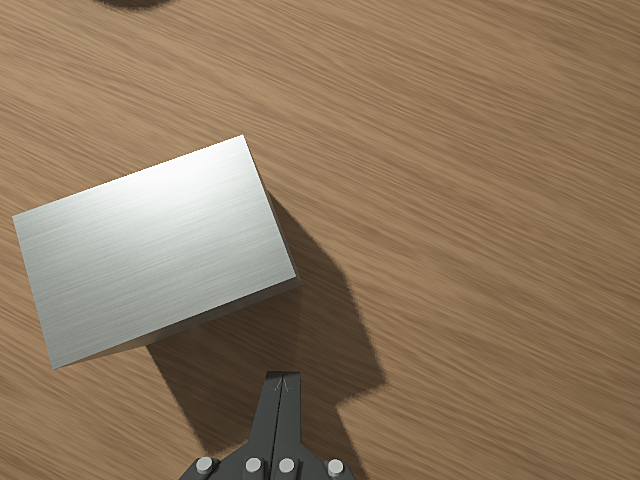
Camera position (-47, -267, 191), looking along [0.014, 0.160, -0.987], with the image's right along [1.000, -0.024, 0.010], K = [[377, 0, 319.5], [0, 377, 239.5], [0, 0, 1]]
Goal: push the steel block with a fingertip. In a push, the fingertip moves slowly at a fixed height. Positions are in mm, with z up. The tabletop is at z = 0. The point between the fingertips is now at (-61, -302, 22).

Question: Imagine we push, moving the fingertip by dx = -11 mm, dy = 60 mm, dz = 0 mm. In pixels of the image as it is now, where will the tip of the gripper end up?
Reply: (259, 247)

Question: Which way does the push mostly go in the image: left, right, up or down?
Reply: up

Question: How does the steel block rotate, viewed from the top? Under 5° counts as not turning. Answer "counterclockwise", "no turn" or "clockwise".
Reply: counterclockwise

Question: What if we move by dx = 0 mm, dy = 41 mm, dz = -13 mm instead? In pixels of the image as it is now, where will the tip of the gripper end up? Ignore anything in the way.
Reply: (285, 290)
